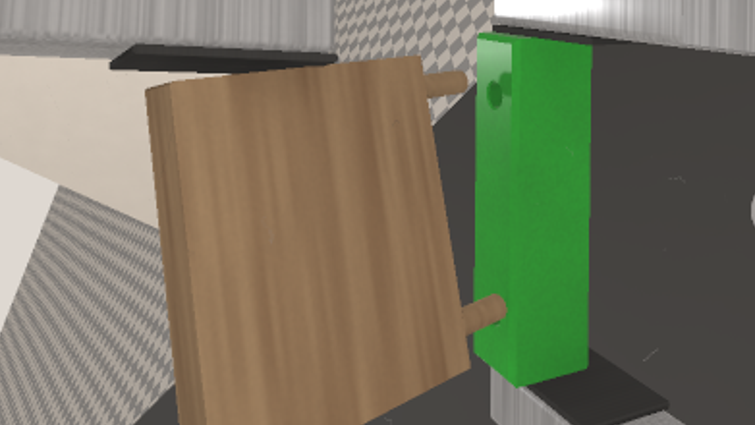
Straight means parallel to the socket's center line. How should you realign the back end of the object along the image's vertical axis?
Tilt it up

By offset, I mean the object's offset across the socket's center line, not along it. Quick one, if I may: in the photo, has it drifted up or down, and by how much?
Up, 2.4 mm

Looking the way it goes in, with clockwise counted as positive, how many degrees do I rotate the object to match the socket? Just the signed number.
+13

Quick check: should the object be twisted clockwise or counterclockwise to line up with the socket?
clockwise

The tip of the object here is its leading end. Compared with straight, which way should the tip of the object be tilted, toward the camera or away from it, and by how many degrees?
Toward the camera, 16°

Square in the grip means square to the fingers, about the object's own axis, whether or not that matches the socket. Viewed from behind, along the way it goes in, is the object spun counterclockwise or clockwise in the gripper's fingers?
counterclockwise

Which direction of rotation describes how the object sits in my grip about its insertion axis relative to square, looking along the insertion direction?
Counterclockwise

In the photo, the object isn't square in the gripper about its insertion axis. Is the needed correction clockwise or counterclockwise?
Clockwise
